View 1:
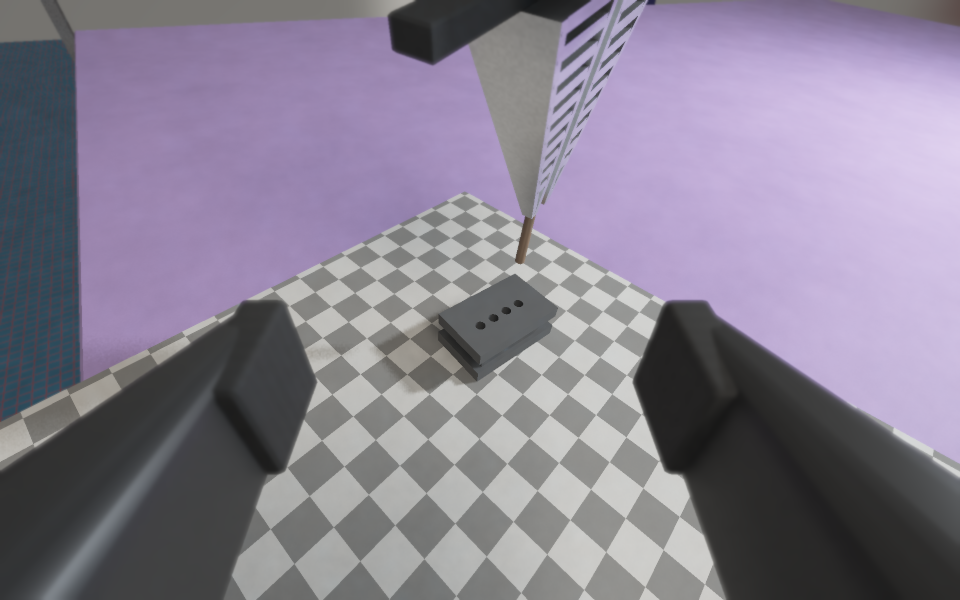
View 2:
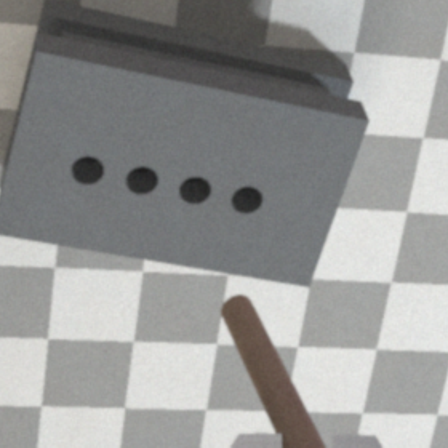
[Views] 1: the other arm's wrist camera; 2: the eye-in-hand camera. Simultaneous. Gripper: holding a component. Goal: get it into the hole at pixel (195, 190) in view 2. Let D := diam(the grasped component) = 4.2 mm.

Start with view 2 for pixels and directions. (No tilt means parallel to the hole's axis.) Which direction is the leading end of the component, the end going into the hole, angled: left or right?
left
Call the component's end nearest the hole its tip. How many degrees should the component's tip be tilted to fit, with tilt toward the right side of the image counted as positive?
11°
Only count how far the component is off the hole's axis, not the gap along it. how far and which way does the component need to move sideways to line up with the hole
3.5 mm left
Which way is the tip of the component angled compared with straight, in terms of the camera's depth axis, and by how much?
Away from the camera, 2°
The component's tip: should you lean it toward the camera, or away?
toward
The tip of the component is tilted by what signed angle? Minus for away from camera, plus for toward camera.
-2°
